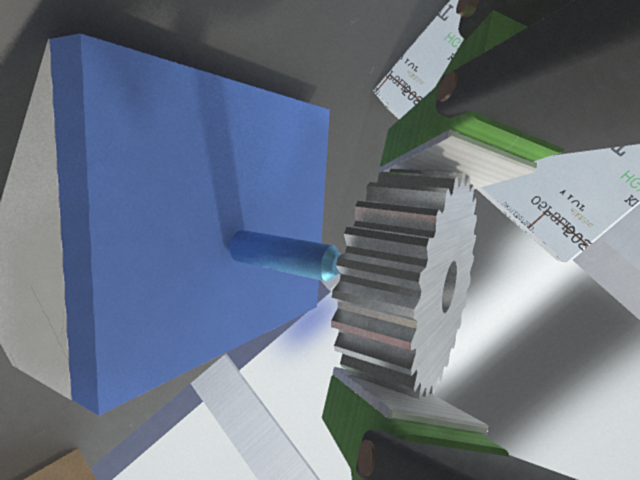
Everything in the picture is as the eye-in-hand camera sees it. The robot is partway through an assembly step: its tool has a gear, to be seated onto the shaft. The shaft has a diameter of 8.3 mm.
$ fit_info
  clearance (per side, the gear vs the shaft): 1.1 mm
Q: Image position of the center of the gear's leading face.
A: [382, 273]

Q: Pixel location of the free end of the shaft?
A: [337, 264]

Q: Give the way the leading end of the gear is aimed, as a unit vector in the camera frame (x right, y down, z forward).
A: [-0.85, -0.16, 0.50]

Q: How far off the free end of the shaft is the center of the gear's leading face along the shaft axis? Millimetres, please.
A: 11 mm

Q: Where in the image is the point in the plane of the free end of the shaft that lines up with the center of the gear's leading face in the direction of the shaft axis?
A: [337, 264]

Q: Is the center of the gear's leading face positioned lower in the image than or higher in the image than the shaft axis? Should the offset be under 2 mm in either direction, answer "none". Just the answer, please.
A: none

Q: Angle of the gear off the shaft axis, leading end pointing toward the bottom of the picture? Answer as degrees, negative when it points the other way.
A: -0.3

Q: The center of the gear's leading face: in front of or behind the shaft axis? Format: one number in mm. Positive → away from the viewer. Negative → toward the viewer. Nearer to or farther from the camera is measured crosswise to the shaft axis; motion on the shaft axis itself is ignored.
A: 0

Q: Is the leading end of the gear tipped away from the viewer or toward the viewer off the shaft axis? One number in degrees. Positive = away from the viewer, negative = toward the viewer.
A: +0.2
